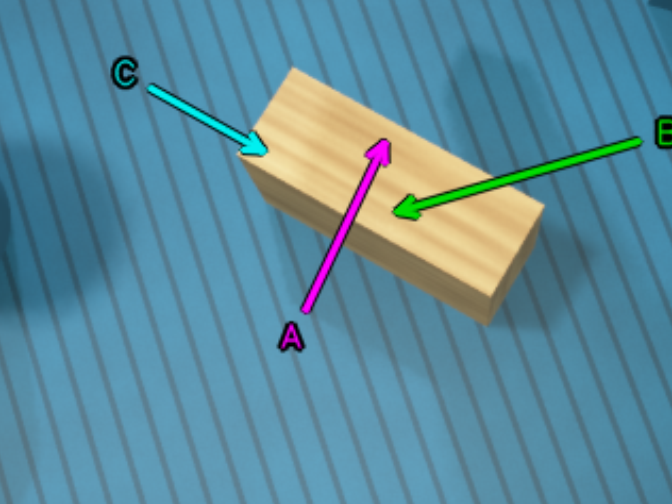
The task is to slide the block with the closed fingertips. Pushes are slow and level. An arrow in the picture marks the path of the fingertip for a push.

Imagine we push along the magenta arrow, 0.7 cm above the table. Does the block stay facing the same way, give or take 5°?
No.
